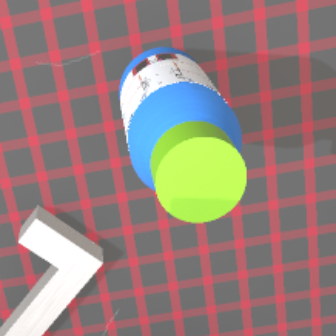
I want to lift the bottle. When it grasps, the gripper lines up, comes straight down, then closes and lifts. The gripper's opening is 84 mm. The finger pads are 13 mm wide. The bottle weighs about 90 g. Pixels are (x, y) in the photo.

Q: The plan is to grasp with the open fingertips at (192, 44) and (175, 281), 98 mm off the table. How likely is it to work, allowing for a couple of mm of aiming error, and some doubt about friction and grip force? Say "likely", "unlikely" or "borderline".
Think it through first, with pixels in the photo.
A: Way in: clear.
The fingers overlap it by 21 mm from their tips.
Width at the pads: 29 mm
Once gripped, the pads press on it head-on.
Weight: about 90 g
Center of mass: (175, 122), 2 mm horizontally from the middle of where it's gripped
The pads can hold that.
Answer: likely
